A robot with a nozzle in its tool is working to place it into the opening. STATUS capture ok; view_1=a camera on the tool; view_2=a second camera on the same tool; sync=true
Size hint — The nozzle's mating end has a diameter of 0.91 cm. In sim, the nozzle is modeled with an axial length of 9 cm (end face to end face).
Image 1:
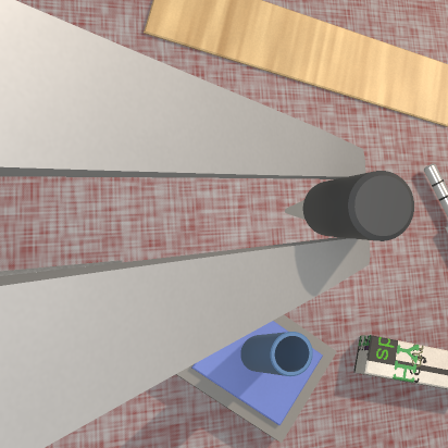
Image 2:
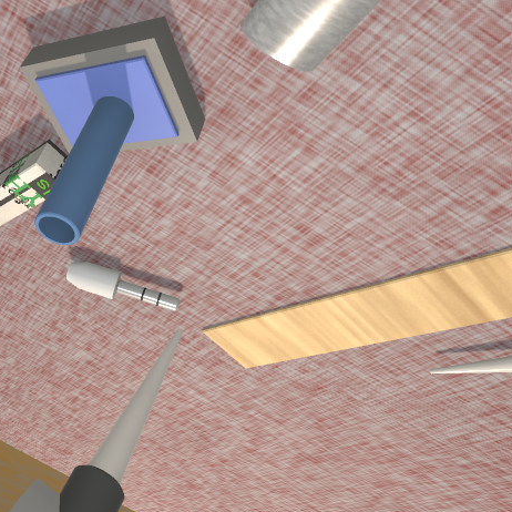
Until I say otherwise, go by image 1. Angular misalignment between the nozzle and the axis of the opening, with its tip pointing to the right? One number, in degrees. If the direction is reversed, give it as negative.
2
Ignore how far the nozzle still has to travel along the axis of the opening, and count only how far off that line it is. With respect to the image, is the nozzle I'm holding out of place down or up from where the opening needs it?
up
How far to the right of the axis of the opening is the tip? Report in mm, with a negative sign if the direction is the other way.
-5.4
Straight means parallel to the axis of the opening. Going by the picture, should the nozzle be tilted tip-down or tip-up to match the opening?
tip-down
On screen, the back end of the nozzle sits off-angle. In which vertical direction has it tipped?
Down
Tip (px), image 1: (287, 210)
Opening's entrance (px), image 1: (292, 353)
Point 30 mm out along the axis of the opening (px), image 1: (318, 354)
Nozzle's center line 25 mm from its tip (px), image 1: (305, 209)
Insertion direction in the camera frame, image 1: [-0.38, 0.23, 0.90]
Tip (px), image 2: (179, 331)
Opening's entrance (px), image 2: (56, 230)
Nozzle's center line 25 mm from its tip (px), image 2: (144, 398)
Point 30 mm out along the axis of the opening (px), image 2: (14, 314)
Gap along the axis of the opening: 9.1 mm
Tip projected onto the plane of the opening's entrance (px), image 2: (187, 305)
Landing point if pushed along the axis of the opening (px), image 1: (280, 216)
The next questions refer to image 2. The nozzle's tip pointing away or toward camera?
away
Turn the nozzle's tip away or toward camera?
toward
